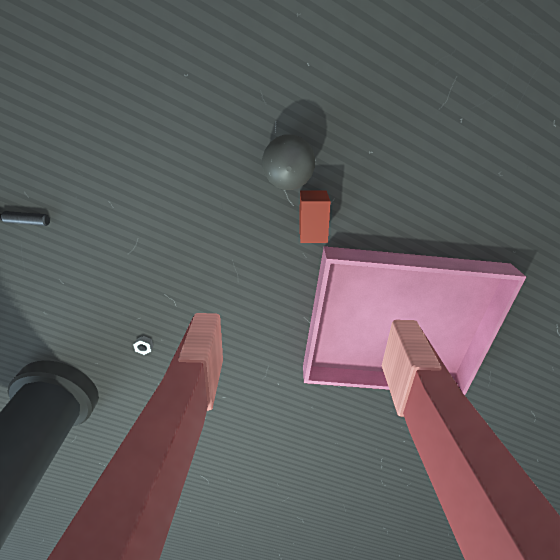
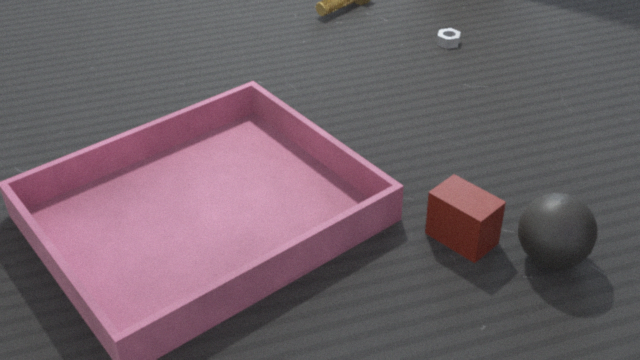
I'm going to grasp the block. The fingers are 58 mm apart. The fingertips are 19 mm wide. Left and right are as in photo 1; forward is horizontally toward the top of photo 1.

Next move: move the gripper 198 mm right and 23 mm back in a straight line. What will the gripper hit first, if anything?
Nothing
